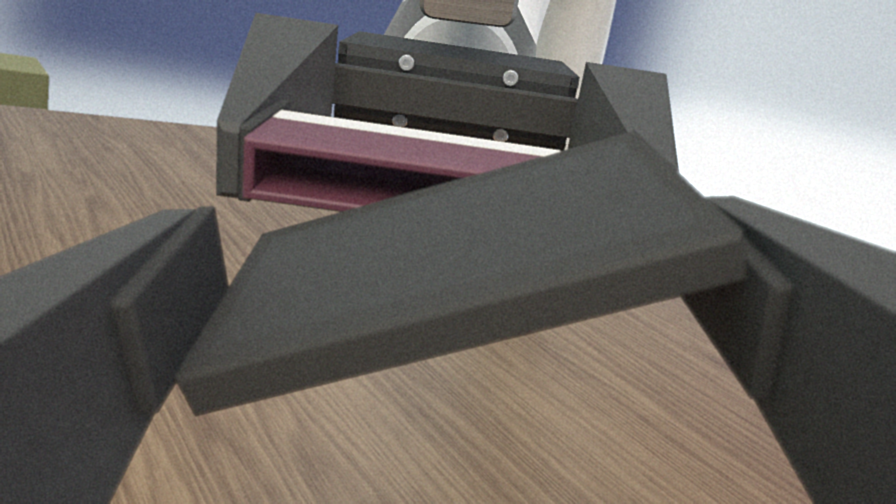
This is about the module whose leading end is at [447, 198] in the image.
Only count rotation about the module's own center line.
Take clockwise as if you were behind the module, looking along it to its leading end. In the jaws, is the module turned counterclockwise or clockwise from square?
counterclockwise
